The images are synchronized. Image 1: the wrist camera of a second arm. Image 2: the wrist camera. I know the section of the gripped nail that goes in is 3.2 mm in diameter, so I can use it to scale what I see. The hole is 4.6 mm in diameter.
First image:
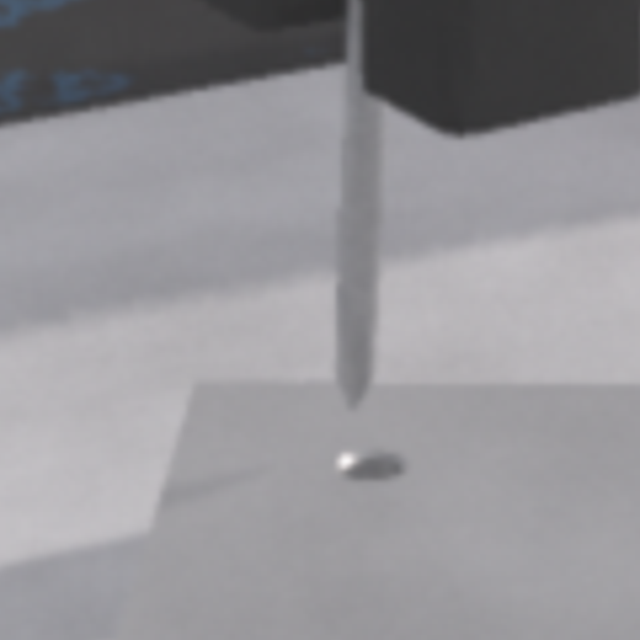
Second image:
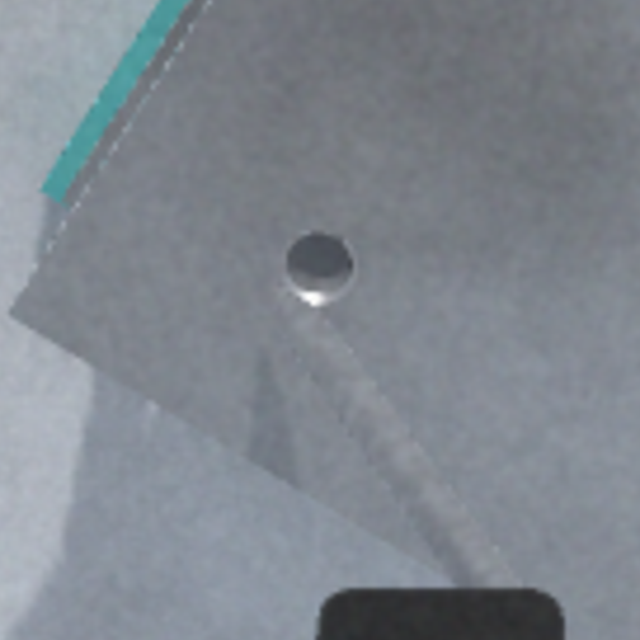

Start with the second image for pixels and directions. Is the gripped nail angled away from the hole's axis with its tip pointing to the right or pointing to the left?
Left
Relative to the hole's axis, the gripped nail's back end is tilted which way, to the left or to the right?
Right
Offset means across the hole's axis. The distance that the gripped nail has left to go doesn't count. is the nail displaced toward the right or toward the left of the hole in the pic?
toward the left
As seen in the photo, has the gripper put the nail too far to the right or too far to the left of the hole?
It has put it too far to the left.
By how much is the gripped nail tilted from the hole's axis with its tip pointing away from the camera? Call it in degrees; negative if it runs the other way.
-6
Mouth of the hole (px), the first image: [371, 466]
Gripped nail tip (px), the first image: [353, 409]
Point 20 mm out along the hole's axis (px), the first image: [363, 225]
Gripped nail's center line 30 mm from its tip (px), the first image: [364, 151]
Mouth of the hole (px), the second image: [318, 266]
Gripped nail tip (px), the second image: [275, 287]
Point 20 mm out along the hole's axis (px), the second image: [298, 391]
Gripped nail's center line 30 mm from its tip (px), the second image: [464, 552]
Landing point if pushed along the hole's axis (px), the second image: [280, 266]
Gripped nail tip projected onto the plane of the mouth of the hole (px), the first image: [354, 454]
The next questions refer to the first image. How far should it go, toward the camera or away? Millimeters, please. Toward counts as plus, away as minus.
+2.4 mm
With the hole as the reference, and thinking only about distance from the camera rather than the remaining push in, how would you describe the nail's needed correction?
Closer to the camera
